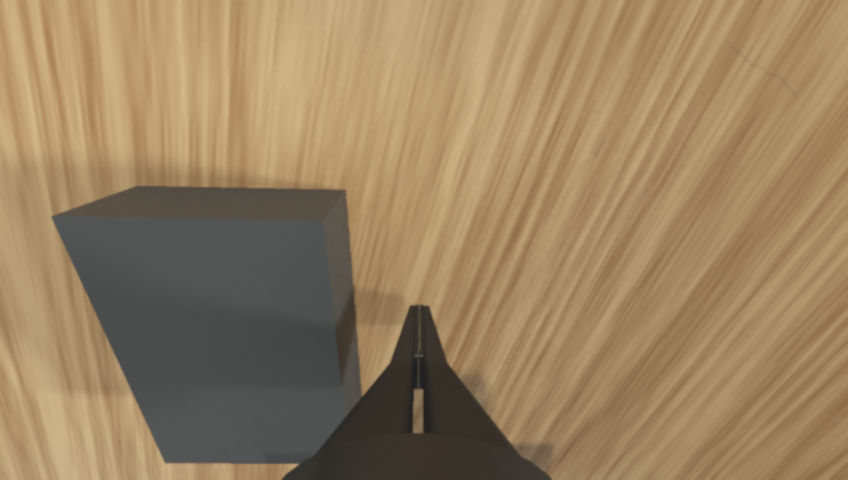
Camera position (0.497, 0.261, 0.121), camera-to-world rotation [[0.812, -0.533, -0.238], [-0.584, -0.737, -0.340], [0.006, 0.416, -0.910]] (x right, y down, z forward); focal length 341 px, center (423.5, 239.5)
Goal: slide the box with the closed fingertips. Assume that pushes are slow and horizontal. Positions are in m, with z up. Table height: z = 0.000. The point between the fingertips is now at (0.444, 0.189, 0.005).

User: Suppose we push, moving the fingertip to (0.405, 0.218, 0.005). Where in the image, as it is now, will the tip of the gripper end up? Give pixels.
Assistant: (302, 319)

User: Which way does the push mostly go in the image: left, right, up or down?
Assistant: left

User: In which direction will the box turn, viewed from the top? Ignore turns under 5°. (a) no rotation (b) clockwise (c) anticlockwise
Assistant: a

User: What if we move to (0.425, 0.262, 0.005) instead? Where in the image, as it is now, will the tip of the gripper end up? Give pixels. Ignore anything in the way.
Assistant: (255, 210)

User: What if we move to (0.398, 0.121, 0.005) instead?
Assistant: (424, 448)
